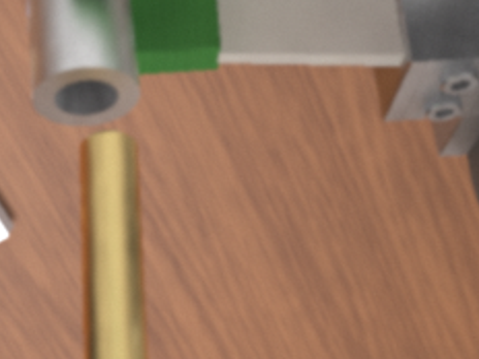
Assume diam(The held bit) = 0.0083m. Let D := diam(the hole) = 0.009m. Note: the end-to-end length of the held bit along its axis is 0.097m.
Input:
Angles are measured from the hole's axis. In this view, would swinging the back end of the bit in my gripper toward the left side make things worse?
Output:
Yes
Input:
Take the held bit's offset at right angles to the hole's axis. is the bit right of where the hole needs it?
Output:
yes
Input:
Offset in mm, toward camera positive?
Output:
-3.0 mm
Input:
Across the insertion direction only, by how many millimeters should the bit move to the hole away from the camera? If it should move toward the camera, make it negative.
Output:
-3.0 mm
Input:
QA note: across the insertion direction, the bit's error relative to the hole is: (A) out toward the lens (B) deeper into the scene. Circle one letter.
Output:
B
